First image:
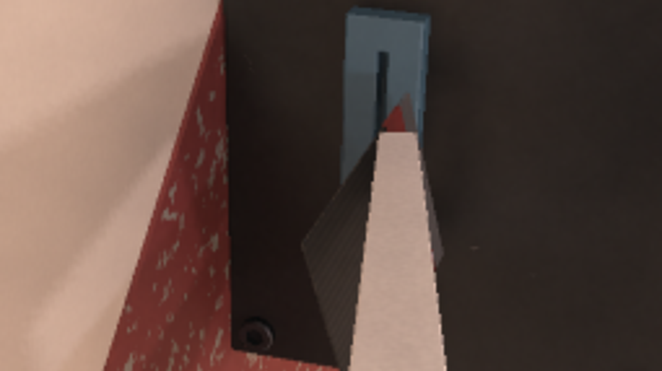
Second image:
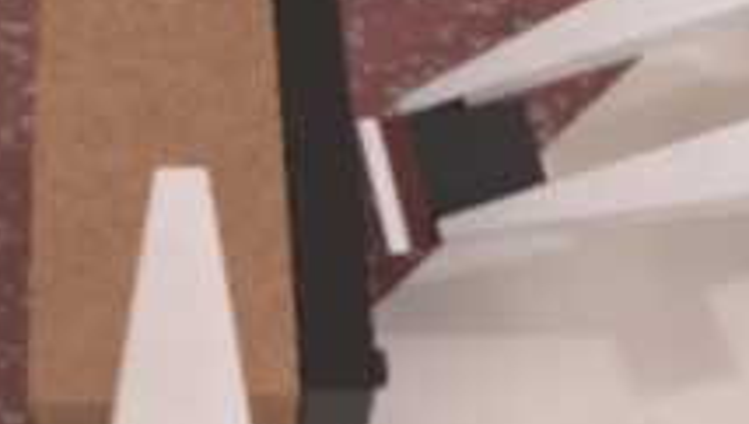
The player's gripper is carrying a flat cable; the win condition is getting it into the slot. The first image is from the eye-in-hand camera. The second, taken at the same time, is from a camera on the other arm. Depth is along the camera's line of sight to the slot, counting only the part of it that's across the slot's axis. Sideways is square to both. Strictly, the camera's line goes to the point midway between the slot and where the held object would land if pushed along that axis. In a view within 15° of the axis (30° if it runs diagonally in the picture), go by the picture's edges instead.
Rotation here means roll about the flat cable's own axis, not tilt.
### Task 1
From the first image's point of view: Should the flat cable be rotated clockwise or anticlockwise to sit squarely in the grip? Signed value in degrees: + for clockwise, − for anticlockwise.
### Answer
12
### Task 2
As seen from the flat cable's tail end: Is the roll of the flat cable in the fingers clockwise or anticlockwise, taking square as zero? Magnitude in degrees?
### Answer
Anticlockwise, 12°
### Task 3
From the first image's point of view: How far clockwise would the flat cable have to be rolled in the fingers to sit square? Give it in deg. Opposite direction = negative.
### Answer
12
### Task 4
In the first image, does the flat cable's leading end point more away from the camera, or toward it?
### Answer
Away
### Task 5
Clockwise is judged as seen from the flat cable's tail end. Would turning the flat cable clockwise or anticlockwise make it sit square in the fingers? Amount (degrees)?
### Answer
Clockwise, 12°
